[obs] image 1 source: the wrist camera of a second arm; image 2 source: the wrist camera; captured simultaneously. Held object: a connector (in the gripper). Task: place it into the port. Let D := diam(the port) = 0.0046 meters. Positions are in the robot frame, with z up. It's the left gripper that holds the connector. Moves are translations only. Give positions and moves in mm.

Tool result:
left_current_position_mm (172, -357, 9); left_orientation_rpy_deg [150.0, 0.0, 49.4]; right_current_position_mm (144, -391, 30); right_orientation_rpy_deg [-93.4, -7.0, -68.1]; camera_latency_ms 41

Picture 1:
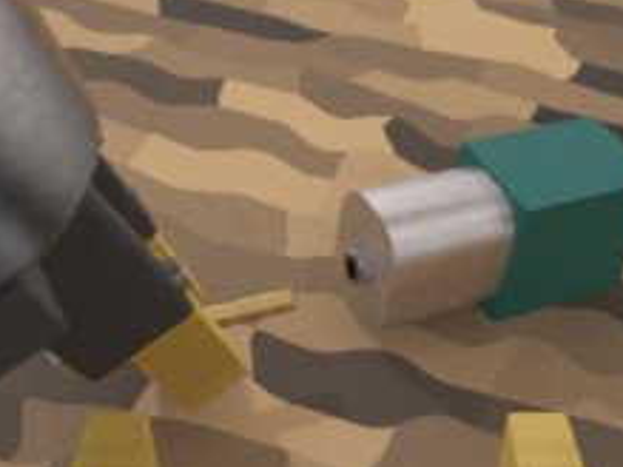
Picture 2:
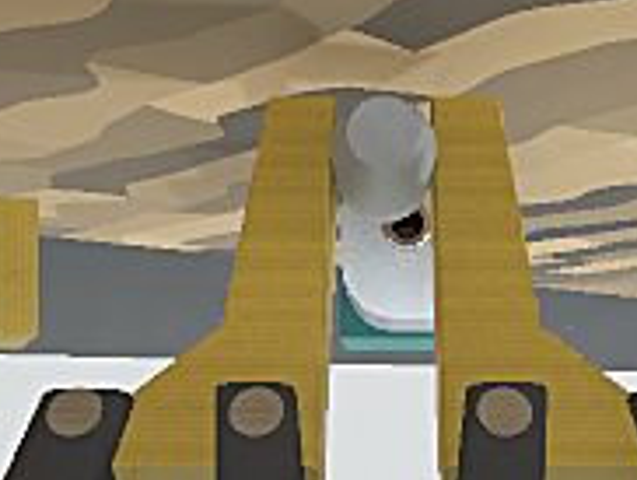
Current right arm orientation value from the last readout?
[-93.4, -7.0, -68.1]

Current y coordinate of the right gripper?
-391
